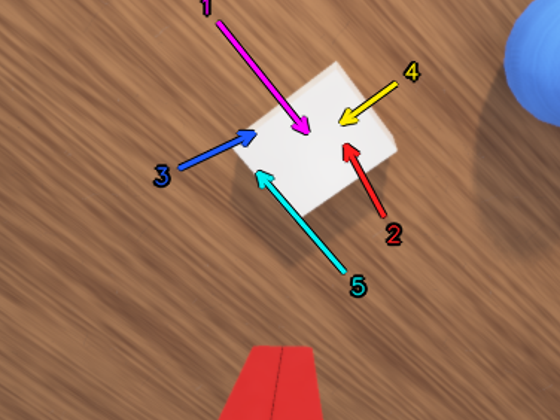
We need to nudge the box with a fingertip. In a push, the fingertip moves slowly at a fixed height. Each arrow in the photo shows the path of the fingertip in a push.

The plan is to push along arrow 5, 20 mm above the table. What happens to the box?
It slides, and turns clockwise by about 35° (seen from above).
